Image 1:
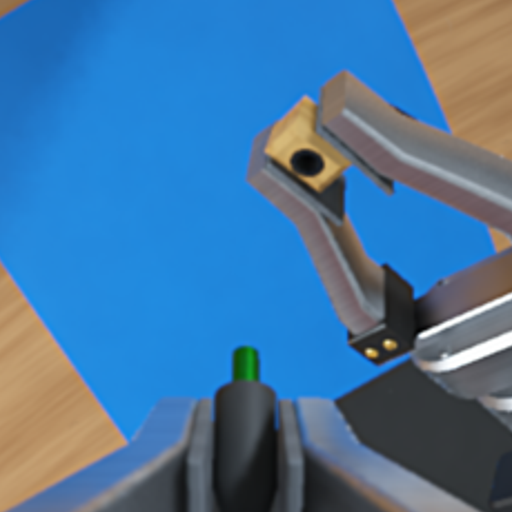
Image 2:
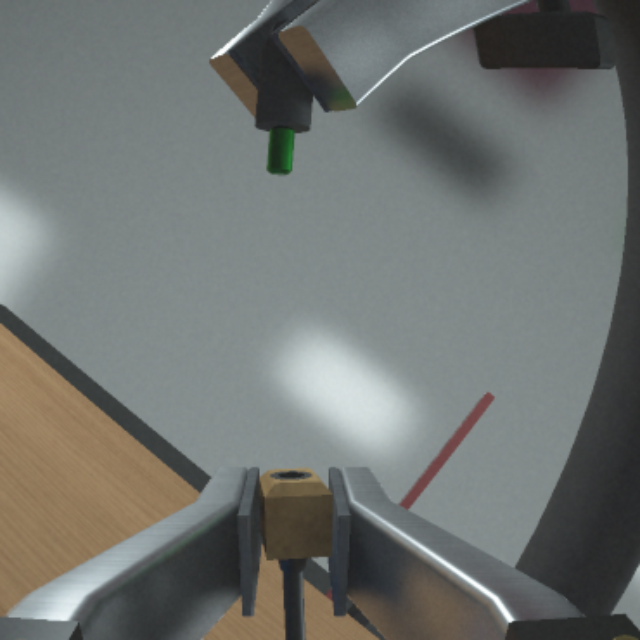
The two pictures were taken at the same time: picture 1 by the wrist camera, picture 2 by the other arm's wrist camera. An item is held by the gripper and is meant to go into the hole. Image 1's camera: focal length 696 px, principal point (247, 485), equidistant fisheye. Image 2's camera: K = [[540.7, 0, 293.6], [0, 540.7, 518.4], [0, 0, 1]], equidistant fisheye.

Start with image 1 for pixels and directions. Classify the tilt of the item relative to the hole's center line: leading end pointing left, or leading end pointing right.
Left
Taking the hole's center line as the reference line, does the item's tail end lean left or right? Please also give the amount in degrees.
Right, 12°
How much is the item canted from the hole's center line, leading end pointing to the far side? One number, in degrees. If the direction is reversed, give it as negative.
-2
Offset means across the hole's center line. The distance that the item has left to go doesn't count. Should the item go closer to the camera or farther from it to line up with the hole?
Closer
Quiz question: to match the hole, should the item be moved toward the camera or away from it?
Toward it
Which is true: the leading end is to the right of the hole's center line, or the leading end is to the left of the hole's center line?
Left
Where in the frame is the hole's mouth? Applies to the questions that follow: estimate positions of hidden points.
(307, 163)
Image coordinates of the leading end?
(245, 350)
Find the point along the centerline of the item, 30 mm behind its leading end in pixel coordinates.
(244, 487)
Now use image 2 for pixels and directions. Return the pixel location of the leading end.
(278, 174)
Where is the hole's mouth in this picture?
(291, 475)
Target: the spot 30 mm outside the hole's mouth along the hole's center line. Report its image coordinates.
(289, 337)
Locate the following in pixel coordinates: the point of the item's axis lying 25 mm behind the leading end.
(287, 71)
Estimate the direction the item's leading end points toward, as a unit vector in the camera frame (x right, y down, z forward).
[-0.07, 0.88, 0.47]
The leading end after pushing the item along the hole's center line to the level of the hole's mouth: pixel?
(283, 474)
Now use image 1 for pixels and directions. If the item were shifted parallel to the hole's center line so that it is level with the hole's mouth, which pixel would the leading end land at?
(300, 164)
